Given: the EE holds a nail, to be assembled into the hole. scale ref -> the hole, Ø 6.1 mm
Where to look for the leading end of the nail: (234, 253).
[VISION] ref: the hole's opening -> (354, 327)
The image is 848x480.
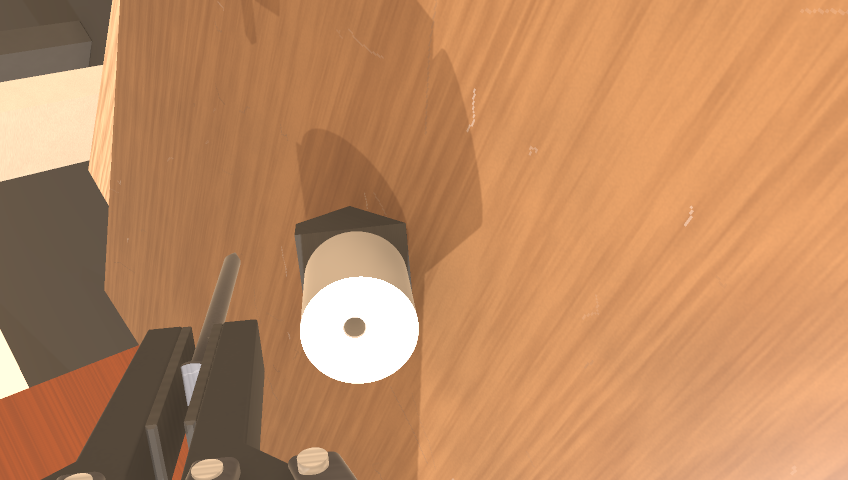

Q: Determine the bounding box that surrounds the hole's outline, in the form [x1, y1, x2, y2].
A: [344, 317, 365, 337]

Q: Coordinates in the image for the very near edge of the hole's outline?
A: (356, 317)

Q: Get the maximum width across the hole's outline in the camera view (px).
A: 22 px

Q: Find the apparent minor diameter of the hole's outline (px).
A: 19 px

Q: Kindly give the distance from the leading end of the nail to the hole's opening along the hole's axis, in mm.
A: 1 mm

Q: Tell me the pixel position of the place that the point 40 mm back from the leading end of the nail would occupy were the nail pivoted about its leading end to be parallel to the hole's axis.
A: (215, 317)

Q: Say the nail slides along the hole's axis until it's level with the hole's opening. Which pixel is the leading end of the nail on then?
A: (235, 251)

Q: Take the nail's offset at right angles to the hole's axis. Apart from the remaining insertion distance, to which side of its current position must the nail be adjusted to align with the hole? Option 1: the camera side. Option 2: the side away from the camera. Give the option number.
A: 2

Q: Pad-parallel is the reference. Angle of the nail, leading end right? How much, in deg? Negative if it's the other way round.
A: 0

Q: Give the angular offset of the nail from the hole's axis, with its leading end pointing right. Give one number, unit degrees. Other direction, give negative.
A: 0
